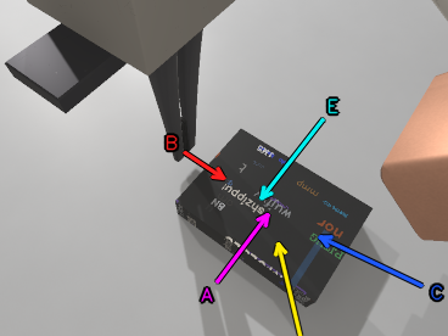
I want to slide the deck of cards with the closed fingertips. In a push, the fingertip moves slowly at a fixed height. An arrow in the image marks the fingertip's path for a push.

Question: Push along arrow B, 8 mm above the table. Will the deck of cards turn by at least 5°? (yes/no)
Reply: no
